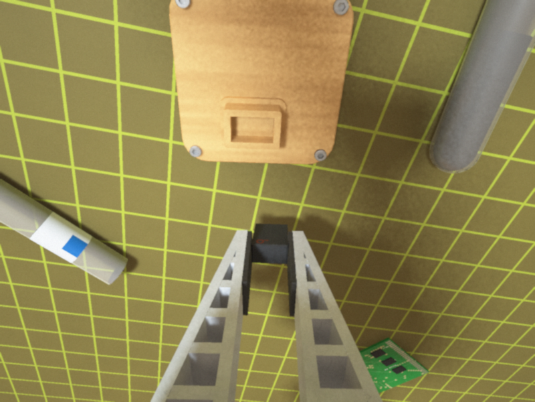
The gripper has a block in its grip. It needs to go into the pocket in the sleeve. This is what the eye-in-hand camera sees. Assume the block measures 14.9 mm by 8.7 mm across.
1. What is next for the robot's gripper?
Tilt the block's back end 4° to the right and 16° away from the viewer, pivoting on its tip. Move the block 8.4 mm to the left and 50.0 mm toward the viewer. Then guide it straight in.
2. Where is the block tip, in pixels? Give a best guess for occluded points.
[271, 232]
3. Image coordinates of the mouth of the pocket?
[252, 130]
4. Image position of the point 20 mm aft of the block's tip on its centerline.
[269, 251]
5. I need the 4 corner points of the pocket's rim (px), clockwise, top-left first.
[230, 116], [274, 117], [273, 143], [230, 142]
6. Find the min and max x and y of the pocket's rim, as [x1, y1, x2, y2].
[230, 116, 274, 143]
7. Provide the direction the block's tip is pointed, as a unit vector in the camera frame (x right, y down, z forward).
[0.05, -0.32, 0.95]
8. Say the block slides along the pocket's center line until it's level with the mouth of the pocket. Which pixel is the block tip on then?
[271, 229]
